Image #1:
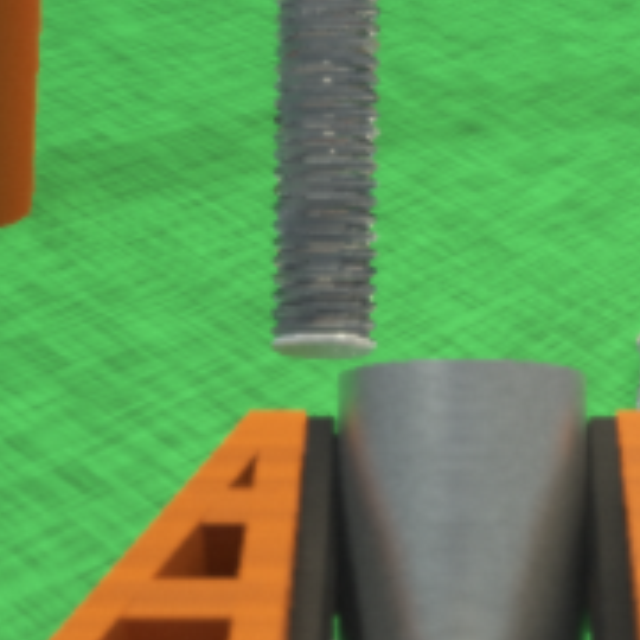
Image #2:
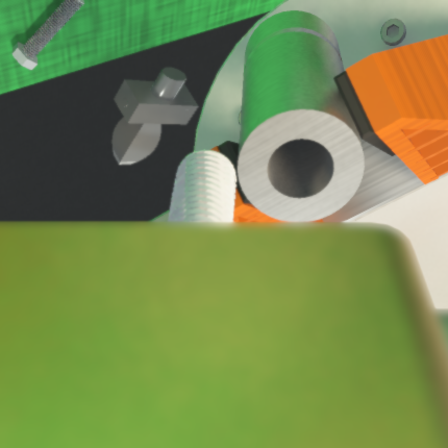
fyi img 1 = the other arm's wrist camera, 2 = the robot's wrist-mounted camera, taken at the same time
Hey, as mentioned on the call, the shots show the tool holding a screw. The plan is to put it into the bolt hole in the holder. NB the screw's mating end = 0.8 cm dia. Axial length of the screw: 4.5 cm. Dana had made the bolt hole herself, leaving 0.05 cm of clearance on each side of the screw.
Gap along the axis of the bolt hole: 0.30 cm

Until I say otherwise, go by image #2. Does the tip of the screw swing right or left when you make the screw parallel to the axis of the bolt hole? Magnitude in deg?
0 deg
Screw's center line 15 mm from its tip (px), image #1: [326, 153]
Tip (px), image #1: [323, 351]
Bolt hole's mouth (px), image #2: [300, 169]
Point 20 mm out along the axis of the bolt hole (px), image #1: [461, 97]
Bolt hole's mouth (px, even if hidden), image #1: [461, 377]
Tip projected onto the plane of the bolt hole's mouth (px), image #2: [208, 164]
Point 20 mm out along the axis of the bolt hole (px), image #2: [307, 256]
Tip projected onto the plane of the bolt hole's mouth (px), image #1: [323, 392]
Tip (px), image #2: [206, 175]
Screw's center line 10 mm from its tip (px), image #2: [201, 216]
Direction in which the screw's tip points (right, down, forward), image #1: [0.00, 0.99, -0.12]

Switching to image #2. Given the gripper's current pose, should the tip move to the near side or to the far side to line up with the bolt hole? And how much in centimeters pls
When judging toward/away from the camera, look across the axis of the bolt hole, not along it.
0.06 cm to the far side

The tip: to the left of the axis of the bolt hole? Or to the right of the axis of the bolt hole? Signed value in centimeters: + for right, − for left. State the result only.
-1.26

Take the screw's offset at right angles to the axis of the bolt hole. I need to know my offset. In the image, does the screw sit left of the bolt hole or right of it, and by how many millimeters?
Left of it, 12.6 mm

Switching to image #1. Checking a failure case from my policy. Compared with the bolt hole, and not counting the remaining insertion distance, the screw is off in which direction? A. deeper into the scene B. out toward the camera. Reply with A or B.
A

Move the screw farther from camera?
No
